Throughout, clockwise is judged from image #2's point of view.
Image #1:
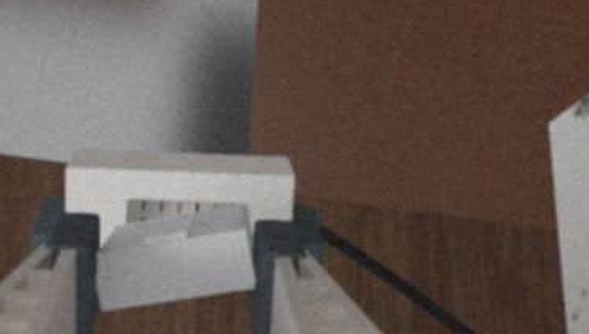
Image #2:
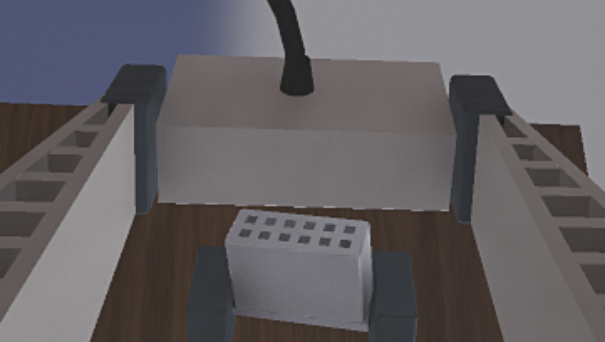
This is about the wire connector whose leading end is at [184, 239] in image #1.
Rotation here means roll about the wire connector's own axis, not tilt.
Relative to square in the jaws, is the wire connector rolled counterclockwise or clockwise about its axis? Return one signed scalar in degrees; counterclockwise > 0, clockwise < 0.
-14
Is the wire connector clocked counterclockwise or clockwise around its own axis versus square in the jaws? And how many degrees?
14° clockwise
